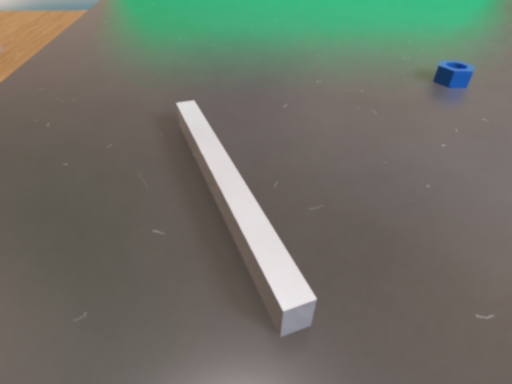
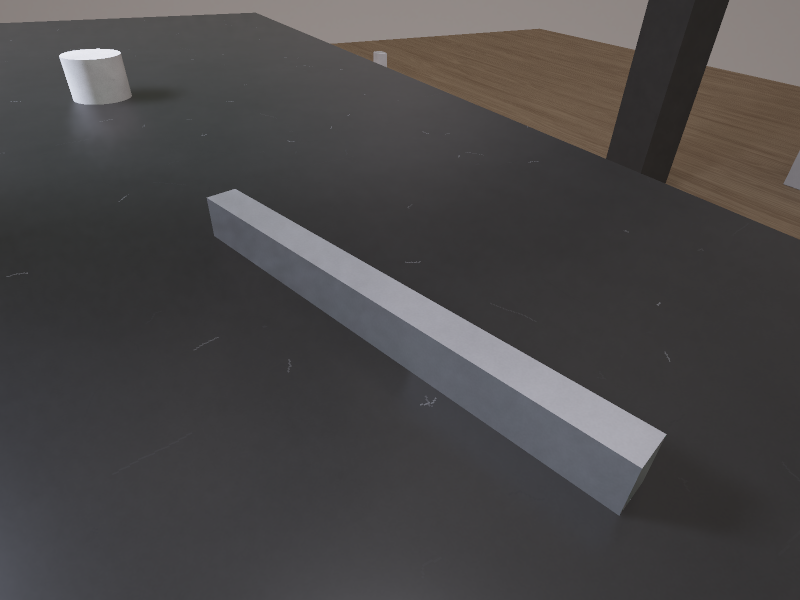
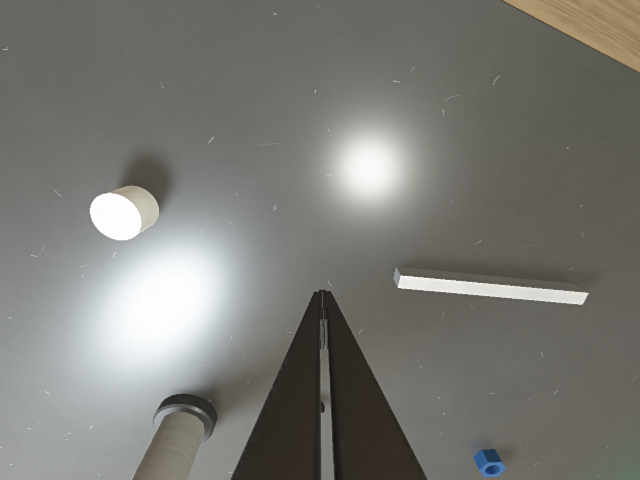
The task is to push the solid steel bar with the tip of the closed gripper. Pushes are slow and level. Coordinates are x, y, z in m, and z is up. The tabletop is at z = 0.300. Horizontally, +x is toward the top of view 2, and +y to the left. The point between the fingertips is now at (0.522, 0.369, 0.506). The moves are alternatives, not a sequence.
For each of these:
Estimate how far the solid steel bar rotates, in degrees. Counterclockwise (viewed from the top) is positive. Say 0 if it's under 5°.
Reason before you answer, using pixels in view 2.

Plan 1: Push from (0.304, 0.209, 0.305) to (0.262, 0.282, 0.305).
Center of mass: (371, 304)
Path: (530, 327) to (344, 399)
Looking along the push, its line passes 0.037 m left of the center of mass.
Pushing on the left turns it clockwise.
Answer: -27

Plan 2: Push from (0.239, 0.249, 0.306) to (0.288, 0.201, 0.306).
Center of mass: (371, 304)
Path: (446, 453) to (560, 351)
Looking along the push, its line passes 0.067 m right of the center of mass.
Pushing on the right turns it counterclockwise.
Answer: 23
